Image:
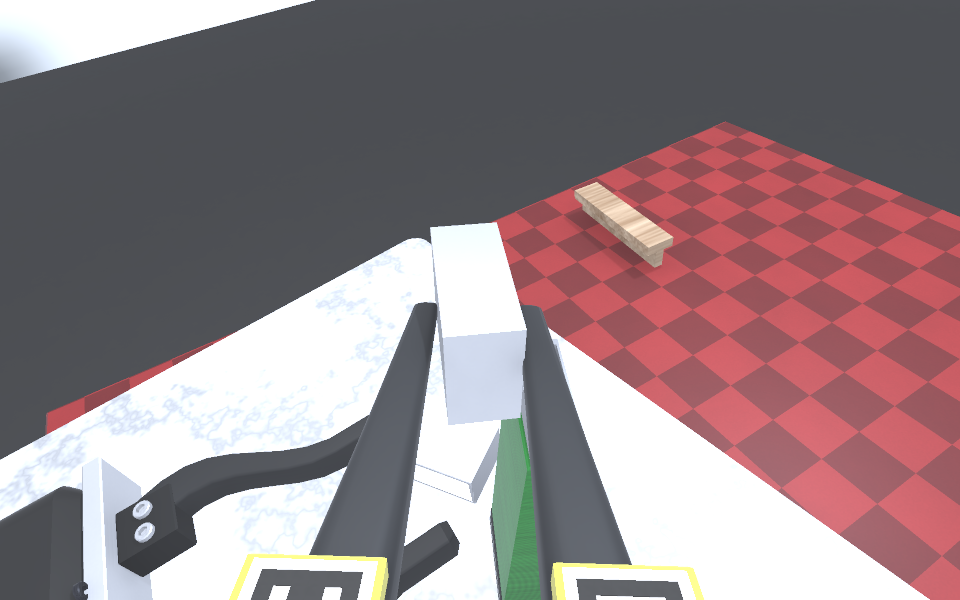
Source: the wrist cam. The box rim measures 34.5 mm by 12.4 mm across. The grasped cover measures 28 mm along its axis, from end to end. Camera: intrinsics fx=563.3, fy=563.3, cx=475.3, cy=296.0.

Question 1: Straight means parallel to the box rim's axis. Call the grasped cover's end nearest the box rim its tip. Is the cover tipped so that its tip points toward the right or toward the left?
Its tip points toward the right.

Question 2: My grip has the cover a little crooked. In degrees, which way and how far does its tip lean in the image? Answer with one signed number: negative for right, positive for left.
-2°

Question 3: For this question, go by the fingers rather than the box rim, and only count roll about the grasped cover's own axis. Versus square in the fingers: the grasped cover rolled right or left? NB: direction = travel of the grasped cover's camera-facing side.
Right

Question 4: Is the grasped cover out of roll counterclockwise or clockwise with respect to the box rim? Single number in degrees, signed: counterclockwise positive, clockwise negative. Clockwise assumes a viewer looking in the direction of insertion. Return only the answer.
2

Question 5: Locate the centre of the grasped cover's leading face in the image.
(474, 360)

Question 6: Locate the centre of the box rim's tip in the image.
(546, 387)

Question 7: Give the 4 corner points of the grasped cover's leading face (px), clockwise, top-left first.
(436, 312), (494, 307), (520, 418), (448, 426)

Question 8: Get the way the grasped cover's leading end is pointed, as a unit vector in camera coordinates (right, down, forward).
[0.01, 0.76, 0.65]

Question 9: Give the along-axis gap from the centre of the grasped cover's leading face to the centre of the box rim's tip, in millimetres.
8

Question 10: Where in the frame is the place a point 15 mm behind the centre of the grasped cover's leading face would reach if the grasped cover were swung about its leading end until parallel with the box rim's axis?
(476, 316)

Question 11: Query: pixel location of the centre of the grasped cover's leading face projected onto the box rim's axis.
(550, 367)

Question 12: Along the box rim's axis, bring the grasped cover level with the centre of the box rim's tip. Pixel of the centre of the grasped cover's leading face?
(473, 380)
